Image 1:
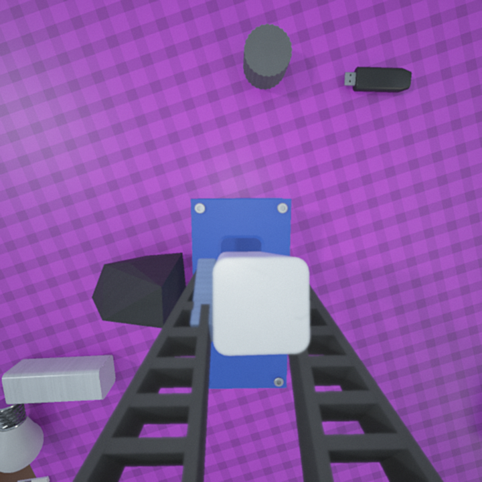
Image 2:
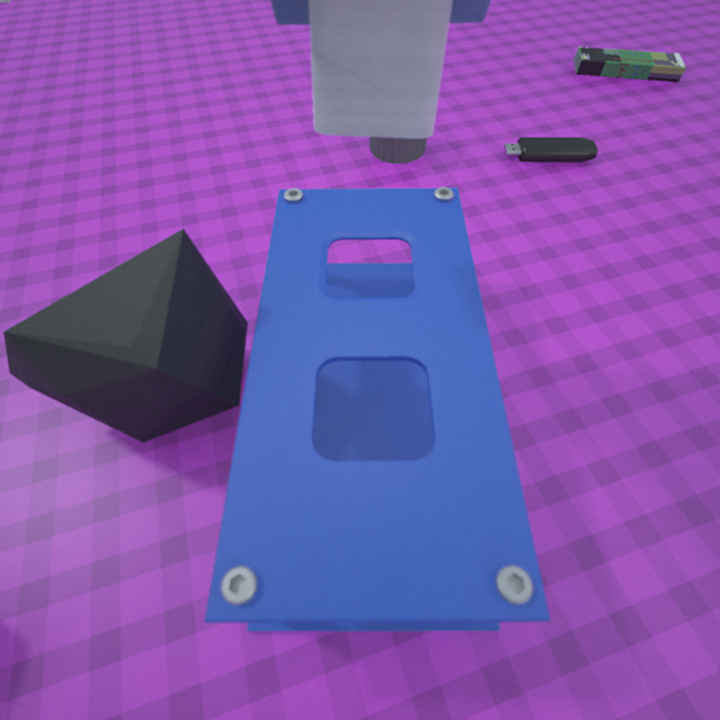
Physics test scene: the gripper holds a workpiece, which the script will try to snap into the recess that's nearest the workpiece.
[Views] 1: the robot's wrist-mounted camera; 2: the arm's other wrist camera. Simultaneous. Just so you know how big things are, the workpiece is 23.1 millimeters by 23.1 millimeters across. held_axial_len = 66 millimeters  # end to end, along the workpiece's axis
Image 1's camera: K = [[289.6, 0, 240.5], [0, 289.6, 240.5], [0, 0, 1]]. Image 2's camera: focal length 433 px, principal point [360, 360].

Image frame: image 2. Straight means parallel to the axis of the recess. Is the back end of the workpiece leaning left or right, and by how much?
Right, 2°

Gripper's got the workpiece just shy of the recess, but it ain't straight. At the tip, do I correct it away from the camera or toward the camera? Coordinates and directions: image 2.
Away

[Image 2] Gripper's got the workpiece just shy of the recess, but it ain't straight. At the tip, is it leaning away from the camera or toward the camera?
Toward

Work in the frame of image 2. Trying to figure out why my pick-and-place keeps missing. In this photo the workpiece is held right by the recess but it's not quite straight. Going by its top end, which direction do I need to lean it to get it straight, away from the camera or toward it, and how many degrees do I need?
Toward the camera, 10°
